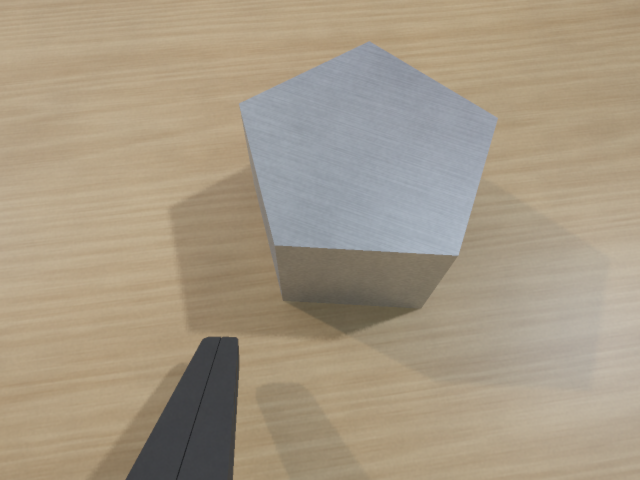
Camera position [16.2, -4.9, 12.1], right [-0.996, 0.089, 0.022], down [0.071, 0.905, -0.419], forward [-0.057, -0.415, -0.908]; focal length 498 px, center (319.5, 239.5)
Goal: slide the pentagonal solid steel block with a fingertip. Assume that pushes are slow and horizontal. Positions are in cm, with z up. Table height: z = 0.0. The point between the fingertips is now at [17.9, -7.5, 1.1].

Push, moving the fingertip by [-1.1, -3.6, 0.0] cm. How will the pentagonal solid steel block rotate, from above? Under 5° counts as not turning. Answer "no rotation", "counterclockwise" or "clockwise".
clockwise

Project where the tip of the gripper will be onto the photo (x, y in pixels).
[264, 201]

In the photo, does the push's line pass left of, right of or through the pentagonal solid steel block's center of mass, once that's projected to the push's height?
Left of it

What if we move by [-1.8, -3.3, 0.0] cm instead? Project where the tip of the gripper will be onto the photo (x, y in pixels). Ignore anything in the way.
[293, 208]
